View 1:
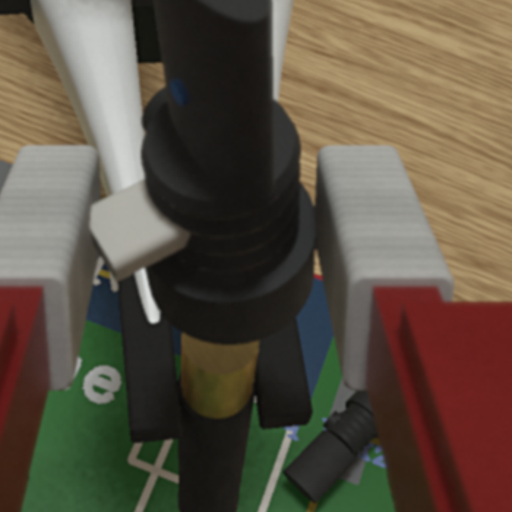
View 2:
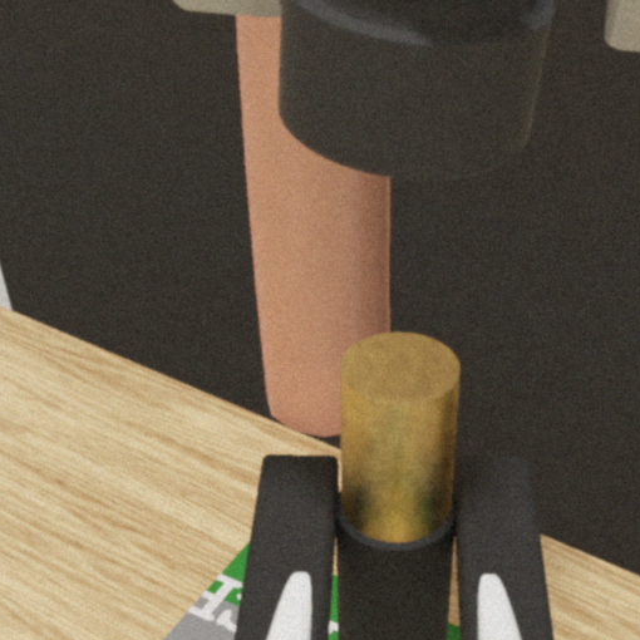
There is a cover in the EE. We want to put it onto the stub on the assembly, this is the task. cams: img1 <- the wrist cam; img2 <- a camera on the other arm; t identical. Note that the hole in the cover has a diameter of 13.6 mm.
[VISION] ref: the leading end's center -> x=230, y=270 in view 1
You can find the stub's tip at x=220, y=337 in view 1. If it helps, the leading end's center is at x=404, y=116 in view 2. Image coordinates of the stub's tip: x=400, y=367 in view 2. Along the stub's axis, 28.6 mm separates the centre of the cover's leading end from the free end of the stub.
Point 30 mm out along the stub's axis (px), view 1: x=227, y=251
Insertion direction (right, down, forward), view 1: [-0.02, 0.55, 0.84]
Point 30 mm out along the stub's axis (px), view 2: x=407, y=113
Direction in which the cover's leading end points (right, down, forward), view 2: [-0.10, 0.76, 0.64]
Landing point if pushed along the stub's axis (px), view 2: x=397, y=354
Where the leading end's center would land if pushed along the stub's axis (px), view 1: x=223, y=350

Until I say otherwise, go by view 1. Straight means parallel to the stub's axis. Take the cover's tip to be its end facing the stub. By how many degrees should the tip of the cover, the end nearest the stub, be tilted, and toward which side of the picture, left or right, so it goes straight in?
5° to the left

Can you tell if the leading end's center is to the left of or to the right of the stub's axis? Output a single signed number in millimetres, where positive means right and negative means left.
0.7

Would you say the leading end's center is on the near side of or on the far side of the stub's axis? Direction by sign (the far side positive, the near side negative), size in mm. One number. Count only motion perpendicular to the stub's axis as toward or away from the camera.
-2.3

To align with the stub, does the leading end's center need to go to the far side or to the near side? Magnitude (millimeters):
Far side, 2.3 mm

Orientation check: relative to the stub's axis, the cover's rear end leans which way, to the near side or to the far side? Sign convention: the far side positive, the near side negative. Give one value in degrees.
2

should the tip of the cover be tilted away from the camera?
yes
